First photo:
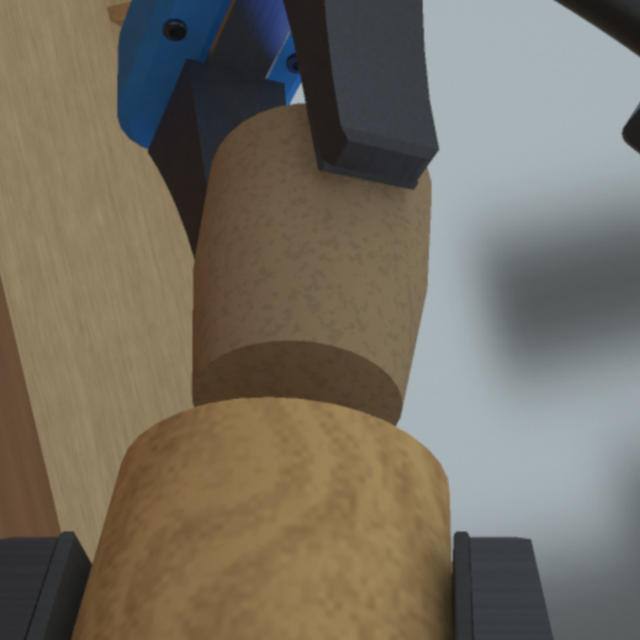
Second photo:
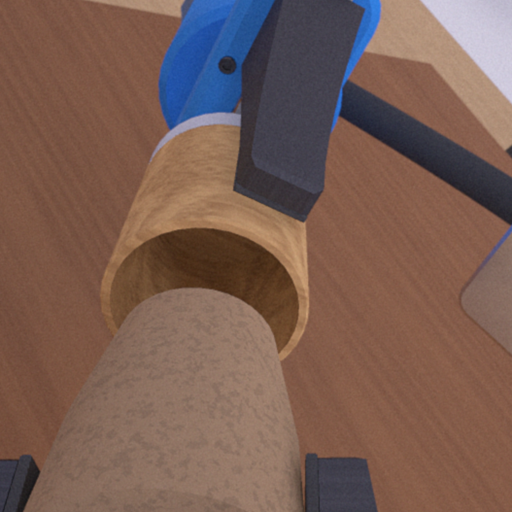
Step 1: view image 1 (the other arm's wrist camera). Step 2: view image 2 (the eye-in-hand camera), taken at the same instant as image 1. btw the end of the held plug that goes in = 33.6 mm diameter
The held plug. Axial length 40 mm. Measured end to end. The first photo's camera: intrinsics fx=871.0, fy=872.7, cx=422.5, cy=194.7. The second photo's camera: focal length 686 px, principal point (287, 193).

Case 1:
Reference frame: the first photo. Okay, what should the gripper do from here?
It's lined up and straight, so push it straight in.
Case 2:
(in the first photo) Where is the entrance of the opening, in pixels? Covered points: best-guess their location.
(287, 490)
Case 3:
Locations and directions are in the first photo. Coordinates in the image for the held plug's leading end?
(298, 405)
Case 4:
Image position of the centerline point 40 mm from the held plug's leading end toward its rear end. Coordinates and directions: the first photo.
(321, 192)
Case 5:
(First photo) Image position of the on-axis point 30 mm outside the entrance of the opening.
(311, 296)
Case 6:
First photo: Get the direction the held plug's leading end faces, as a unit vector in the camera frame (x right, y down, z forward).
[0.01, 0.68, -0.74]
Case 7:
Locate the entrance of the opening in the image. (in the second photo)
(204, 308)
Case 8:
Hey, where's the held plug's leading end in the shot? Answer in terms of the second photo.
(197, 351)
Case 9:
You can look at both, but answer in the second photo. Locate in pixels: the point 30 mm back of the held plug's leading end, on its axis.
(170, 510)
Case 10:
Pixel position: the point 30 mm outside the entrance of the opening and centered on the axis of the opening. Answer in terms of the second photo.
(182, 437)
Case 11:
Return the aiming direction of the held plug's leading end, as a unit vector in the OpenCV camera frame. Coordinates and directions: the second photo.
[0.00, -0.49, 0.87]
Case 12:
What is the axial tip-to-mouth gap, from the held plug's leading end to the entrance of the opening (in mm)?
11.7 mm
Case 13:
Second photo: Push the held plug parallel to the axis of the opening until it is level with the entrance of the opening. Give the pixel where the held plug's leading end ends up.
(204, 308)
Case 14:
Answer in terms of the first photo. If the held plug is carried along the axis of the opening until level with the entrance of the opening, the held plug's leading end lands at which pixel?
(287, 490)
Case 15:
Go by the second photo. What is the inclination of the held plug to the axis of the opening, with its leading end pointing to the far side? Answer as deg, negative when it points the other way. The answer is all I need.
-1
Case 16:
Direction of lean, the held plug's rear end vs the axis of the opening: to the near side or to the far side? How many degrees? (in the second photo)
Far side, 1 degree
